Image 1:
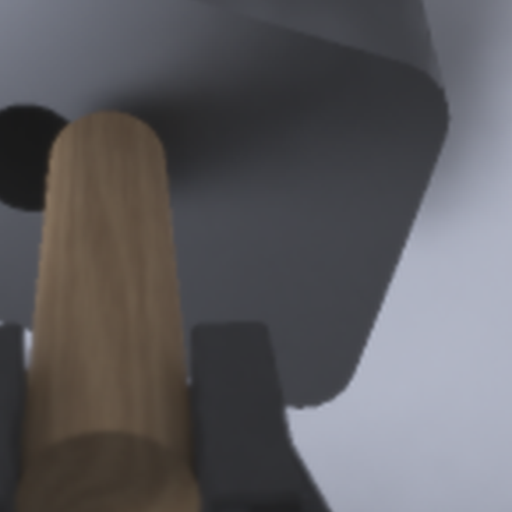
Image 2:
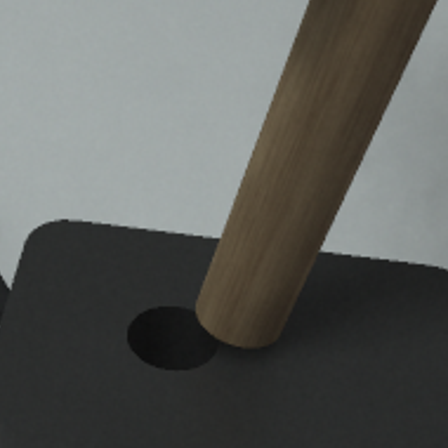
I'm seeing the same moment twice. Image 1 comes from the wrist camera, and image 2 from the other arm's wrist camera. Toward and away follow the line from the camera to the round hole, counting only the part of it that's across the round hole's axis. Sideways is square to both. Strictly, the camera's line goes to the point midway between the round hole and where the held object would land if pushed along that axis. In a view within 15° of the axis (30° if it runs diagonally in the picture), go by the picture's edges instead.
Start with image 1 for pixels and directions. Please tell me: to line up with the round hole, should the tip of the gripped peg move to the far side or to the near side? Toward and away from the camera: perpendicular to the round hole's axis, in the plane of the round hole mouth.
Far side
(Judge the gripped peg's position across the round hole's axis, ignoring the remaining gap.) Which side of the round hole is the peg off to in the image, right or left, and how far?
Right, 8.7 mm
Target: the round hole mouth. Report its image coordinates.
(29, 158)
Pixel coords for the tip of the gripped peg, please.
(107, 165)
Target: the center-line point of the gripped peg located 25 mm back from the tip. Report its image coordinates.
(107, 258)
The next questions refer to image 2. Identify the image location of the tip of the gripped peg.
(238, 316)
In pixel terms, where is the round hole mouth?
(172, 337)
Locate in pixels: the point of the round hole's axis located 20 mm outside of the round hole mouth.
(189, 232)
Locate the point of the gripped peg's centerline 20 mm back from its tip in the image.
(284, 209)
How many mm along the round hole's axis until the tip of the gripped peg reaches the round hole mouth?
2.9 mm
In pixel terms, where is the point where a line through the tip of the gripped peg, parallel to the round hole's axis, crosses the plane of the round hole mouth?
(235, 330)
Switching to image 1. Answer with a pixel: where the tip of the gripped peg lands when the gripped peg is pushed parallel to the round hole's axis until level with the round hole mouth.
(111, 156)
